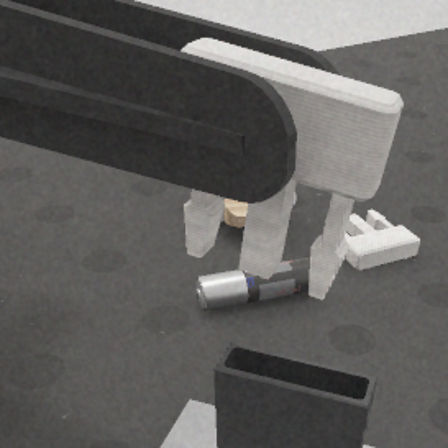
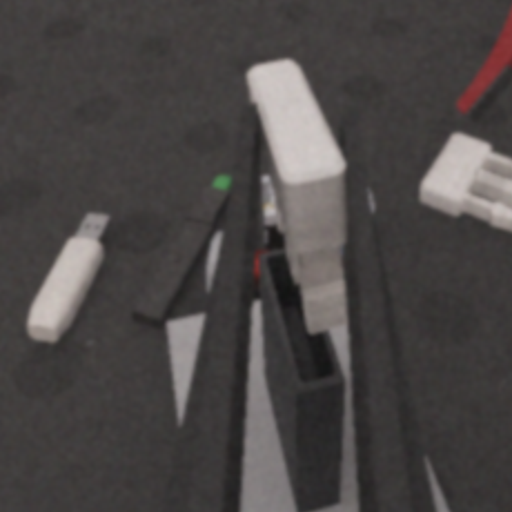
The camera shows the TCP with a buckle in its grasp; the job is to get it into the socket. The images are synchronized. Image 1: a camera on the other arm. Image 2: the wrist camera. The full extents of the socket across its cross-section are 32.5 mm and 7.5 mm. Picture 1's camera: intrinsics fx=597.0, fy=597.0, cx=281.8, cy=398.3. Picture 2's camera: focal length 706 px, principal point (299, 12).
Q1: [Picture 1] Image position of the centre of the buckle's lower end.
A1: (259, 268)
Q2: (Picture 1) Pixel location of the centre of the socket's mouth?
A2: (296, 372)
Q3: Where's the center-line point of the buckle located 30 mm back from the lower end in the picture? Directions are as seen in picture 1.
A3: (286, 110)
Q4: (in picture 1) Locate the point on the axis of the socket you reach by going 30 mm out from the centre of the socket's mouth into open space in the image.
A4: (306, 254)
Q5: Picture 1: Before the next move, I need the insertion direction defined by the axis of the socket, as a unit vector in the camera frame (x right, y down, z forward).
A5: [-0.05, 0.71, 0.70]
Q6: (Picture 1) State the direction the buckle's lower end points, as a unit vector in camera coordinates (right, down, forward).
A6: [-0.17, 0.72, 0.67]
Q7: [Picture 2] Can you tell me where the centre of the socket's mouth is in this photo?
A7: (298, 311)
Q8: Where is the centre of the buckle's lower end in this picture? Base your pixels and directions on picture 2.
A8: (309, 269)
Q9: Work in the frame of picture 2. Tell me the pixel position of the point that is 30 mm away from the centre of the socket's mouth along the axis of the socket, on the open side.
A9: (297, 213)
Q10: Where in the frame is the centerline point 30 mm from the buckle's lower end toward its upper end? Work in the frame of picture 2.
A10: (293, 139)
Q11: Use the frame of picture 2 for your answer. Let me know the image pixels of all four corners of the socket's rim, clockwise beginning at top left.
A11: (265, 256), (295, 250), (336, 374), (301, 384)
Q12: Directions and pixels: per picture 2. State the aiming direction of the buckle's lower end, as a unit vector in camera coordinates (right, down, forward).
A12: [0.10, 0.90, 0.43]
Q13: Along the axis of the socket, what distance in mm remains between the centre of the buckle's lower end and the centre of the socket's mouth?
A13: 25 mm
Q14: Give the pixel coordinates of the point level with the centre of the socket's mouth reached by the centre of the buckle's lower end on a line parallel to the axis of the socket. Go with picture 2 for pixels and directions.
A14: (309, 348)
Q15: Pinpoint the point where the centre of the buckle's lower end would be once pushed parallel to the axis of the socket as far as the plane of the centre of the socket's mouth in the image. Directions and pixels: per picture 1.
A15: (257, 362)
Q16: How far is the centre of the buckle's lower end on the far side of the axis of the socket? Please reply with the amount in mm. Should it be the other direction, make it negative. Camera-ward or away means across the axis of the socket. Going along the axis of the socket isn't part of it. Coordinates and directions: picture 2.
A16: -9
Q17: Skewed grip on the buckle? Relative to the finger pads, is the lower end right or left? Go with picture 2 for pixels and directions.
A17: Right
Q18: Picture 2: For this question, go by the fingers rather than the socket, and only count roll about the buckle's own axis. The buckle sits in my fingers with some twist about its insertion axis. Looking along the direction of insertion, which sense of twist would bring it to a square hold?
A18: Clockwise
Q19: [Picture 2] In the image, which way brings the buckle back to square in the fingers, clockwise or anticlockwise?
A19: clockwise
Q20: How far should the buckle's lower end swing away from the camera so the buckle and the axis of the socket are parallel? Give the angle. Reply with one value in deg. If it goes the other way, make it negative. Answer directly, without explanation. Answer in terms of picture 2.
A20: 5
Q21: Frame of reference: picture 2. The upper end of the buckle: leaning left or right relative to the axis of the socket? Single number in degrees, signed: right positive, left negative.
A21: -5
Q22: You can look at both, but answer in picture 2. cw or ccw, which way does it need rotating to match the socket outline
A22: ccw
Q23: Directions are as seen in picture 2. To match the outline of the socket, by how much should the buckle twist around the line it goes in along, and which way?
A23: Anticlockwise, 2°.
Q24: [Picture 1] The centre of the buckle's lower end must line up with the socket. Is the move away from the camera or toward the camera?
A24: Toward
